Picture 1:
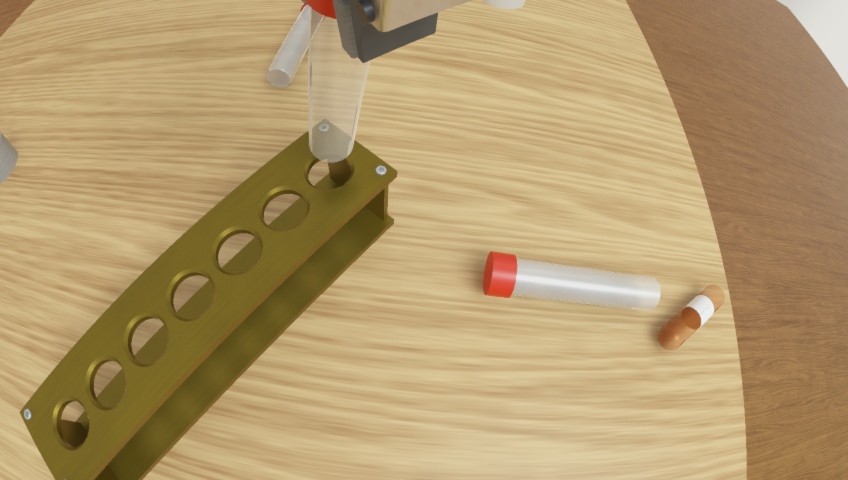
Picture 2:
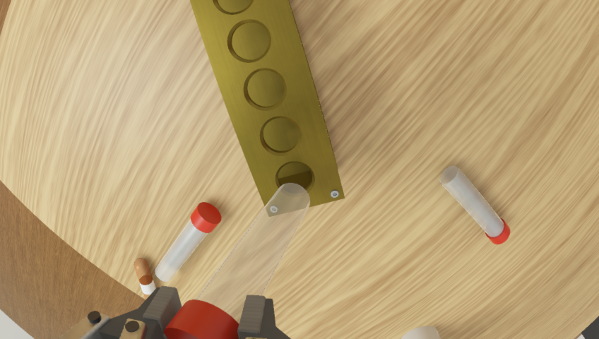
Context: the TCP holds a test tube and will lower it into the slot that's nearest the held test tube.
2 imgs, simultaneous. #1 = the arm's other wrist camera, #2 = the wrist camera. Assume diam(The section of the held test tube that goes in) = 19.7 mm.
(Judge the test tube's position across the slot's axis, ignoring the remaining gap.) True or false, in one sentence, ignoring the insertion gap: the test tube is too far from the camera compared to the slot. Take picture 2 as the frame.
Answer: True, it is too far from the camera.
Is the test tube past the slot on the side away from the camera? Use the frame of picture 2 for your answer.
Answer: Yes
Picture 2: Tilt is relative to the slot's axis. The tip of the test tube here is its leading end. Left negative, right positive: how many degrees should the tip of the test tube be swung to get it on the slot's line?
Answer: -15°
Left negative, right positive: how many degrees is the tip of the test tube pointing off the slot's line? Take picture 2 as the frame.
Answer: 15°
